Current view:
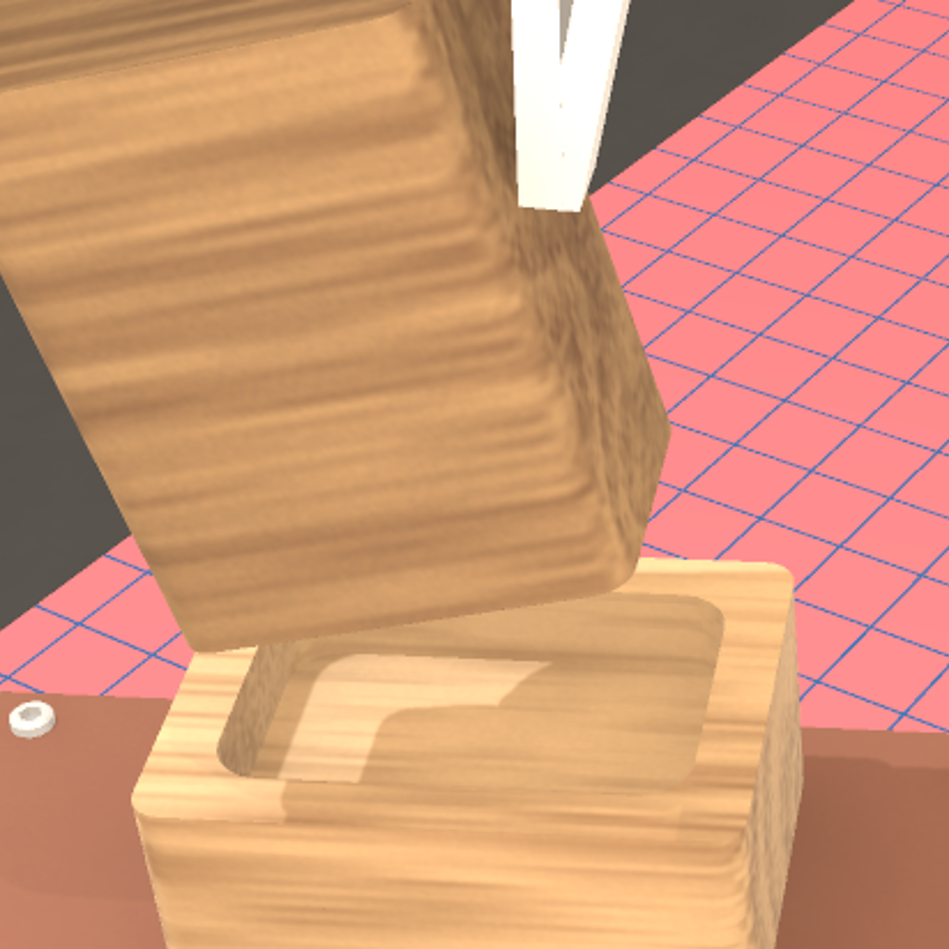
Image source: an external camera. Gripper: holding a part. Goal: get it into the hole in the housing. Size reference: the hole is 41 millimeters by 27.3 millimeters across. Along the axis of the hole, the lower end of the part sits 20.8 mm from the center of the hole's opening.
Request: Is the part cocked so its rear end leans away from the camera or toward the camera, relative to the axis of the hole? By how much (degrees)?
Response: Away, 4 deg

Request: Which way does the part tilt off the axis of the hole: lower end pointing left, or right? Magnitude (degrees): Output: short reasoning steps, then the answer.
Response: Lower end at [433, 533]
30 mm back along its center line: [298, 217]
If it were straight, that would be at [387, 210]
The difference has a component of 89.1 px left
At about 13.57 px/mm, that's 89.1 / 13.57 = 6.6 mm
Its rear end leans asin(6.6 / 30) = 13° that way, so its lower end points right
Answer: Right, 13 deg

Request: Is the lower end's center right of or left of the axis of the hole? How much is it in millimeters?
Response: Left, 1.8 mm

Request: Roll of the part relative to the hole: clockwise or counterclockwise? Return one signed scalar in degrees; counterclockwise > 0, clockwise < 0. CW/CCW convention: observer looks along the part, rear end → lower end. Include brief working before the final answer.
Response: Across its lower end, its midline runs from [220, 566] to [654, 498]
Matched to the hole, that would run from [220, 566] to [654, 498]
So it's rolled about 0°
Answer: 0

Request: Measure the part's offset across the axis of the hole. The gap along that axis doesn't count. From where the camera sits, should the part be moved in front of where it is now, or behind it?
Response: behind

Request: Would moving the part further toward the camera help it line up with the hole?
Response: No

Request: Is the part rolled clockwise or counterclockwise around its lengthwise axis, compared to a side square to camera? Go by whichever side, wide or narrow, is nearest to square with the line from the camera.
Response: Clockwise
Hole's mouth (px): [477, 683]
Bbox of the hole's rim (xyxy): [203, 578, 731, 798]
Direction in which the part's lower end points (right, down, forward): [0.24, 0.77, 0.59]
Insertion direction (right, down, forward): [0.01, 0.78, 0.62]
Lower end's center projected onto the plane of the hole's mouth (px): [462, 728]
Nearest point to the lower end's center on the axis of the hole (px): [450, 489]
